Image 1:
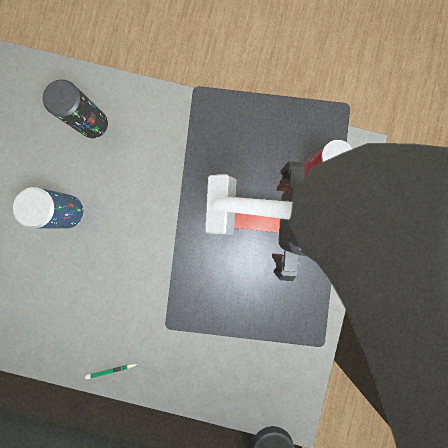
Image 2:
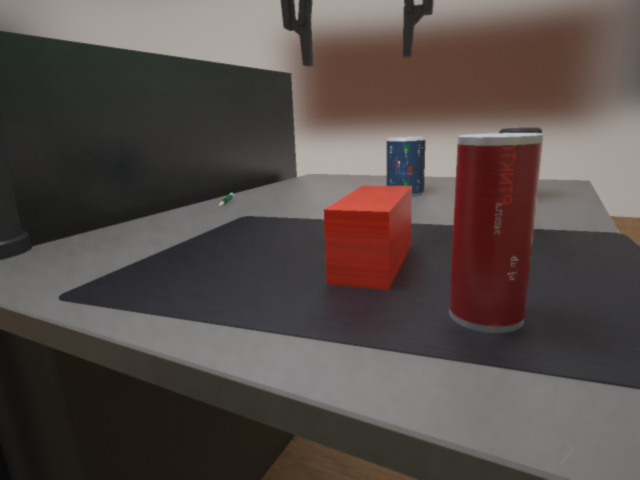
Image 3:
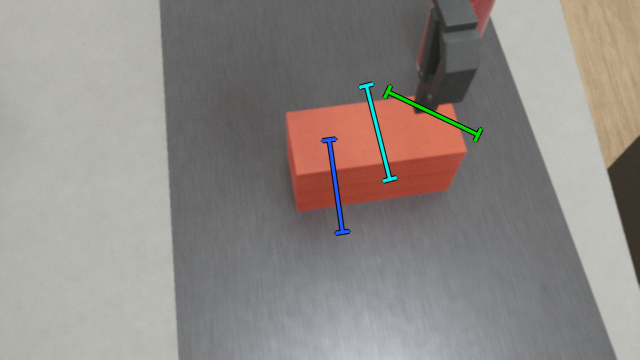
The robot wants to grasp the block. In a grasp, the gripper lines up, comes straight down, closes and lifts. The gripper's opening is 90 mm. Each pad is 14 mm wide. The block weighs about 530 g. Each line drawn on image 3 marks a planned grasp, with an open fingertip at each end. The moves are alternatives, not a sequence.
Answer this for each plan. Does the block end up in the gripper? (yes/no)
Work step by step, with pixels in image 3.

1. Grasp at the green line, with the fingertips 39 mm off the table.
Open fingertips: [387, 91] and [478, 134]
Way in: clear.
The fingers overlap it by 32 mm from their tips.
They meet a corner or a slope.
That's too steep for friction to hold.
Answer: no

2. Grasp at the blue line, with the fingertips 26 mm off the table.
Open fingertips: [329, 139] and [342, 232]
Way in: a finger hits the block at [323, 112].
Answer: no
